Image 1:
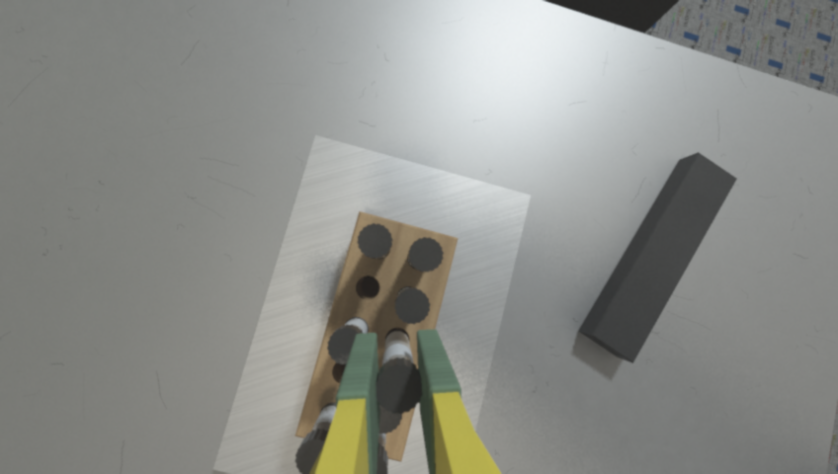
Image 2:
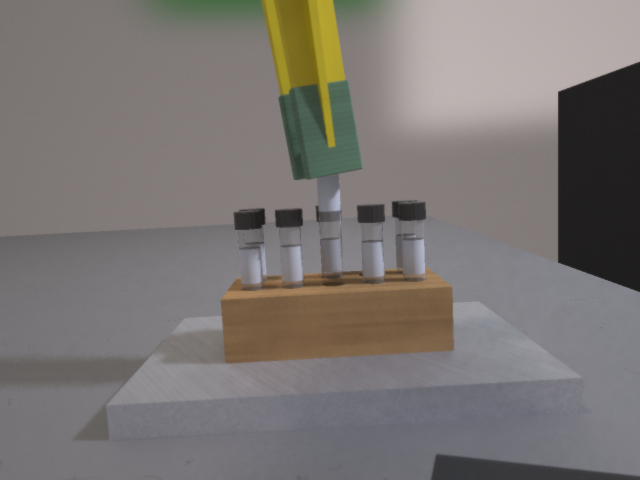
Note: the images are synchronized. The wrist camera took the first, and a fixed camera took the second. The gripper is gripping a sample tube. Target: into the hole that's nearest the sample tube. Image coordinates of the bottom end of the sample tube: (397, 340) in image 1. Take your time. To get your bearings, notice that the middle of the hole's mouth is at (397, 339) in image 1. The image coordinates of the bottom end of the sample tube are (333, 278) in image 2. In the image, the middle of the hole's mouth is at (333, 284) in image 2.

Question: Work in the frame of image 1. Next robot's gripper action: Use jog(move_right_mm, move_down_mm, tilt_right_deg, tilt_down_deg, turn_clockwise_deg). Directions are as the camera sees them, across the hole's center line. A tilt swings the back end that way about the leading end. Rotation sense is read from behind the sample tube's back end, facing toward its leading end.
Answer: jog(0.1, 0.0, 0, 0, 0)
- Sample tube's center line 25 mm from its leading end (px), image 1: (397, 354)
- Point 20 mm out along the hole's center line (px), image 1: (398, 349)
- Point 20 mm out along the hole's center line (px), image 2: (331, 240)
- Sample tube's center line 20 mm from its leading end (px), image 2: (330, 234)
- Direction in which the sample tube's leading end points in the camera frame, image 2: [0.05, 0.99, 0.11]
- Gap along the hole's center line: 2.5 mm
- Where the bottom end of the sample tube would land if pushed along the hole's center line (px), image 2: (333, 284)
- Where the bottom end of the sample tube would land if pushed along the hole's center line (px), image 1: (397, 339)
